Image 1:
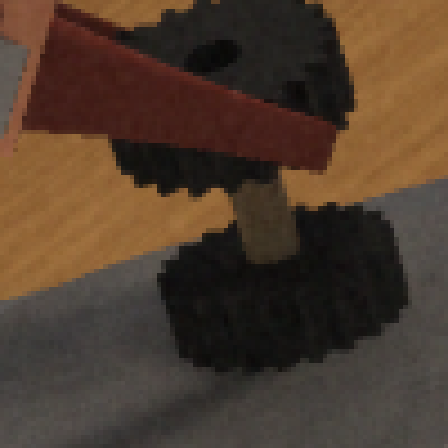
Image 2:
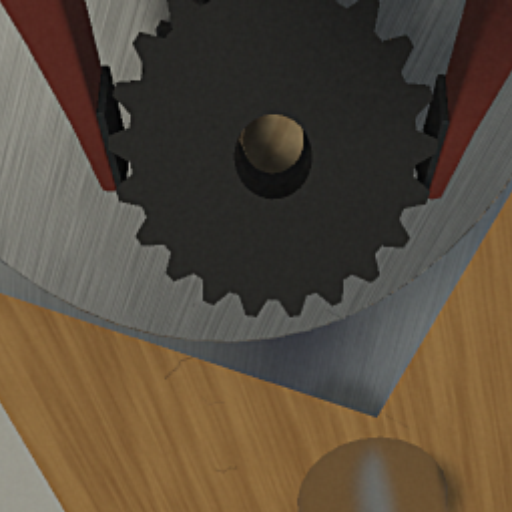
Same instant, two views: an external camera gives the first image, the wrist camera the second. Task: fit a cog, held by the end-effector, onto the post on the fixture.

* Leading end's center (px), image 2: (273, 148)
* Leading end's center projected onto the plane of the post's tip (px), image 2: (264, 133)
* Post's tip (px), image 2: (273, 141)
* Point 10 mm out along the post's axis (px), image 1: (238, 125)
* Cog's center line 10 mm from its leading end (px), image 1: (219, 77)
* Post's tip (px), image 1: (253, 178)
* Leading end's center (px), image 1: (236, 126)

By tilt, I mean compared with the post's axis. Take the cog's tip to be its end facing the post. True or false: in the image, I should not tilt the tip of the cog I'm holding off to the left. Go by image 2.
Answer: False

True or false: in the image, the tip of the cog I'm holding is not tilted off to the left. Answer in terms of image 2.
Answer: True
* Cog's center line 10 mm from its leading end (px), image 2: (273, 154)
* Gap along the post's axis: 10.5 mm

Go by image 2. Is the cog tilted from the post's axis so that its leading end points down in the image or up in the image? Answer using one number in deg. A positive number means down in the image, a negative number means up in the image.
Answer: 8

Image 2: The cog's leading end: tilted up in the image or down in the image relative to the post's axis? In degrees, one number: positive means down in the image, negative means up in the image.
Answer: 8

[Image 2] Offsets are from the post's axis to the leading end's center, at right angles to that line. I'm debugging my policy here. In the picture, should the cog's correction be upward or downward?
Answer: Downward
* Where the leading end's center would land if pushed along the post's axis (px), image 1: (252, 182)
